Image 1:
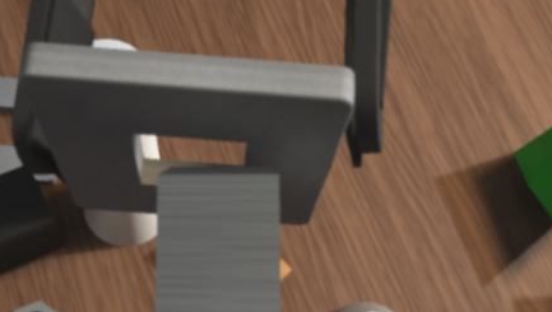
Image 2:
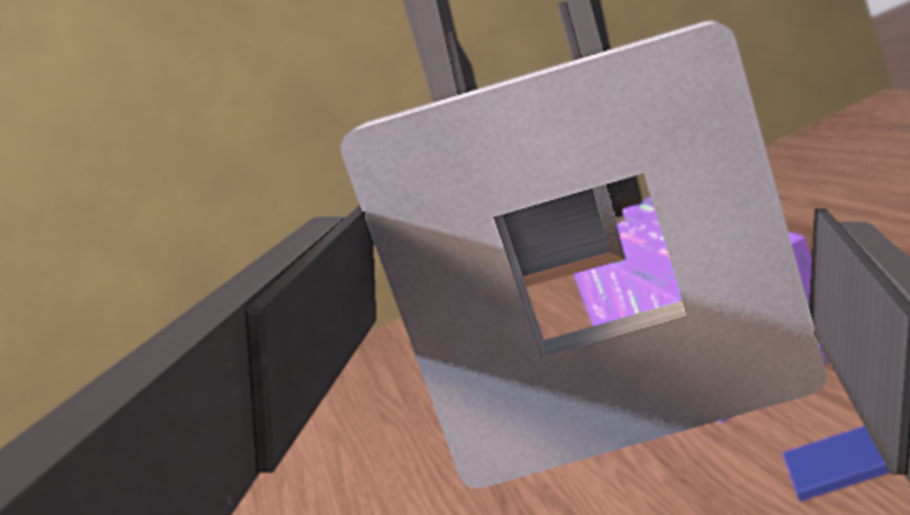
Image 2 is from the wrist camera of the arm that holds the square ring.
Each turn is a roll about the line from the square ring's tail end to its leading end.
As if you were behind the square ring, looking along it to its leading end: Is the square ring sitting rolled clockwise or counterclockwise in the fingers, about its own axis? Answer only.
Counterclockwise
